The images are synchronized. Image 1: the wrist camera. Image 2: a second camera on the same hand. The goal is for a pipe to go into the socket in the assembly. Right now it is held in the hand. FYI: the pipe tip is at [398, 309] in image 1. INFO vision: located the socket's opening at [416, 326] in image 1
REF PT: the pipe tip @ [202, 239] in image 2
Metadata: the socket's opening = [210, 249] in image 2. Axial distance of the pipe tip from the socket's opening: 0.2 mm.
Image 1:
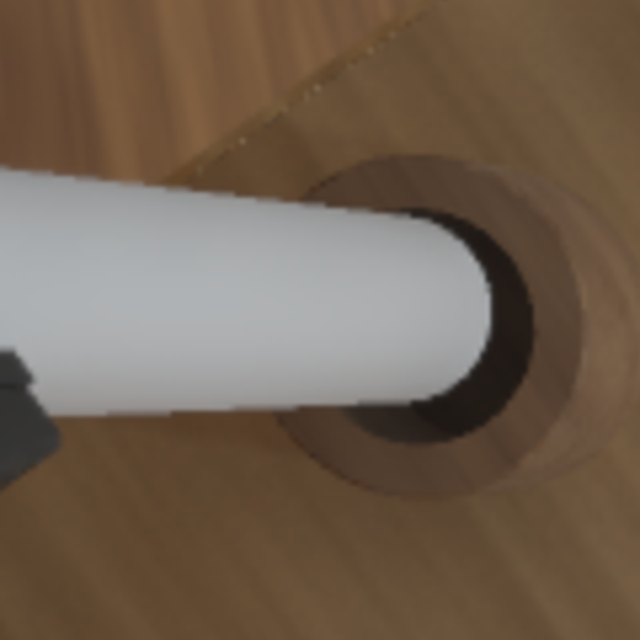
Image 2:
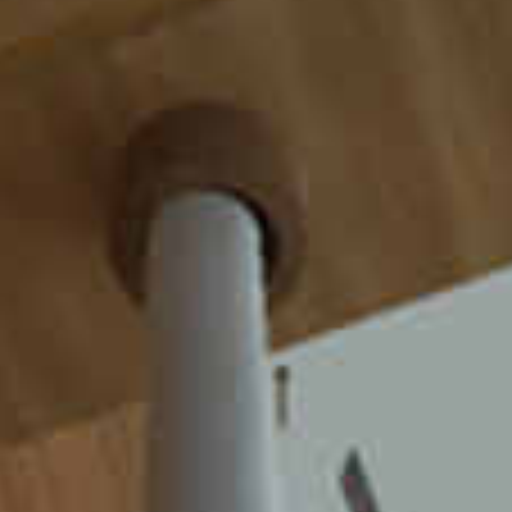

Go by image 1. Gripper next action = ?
It's lined up and straight, so guide it straight in.
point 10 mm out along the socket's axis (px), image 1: [358, 324]
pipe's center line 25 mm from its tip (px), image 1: [236, 303]
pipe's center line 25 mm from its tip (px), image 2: [206, 360]
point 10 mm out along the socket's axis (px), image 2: [212, 294]
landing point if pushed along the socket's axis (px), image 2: [202, 238]
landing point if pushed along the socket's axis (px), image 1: [399, 309]
